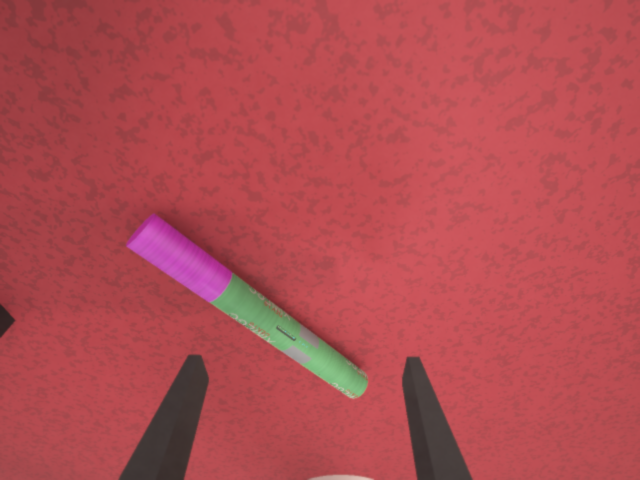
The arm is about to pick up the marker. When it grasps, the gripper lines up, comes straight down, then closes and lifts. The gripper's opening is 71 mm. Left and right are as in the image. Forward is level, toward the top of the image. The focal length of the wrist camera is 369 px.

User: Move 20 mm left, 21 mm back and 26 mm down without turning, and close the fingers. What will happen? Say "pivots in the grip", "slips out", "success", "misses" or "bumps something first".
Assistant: misses

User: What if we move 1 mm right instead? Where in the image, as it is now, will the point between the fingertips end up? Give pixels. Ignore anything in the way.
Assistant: [308, 367]
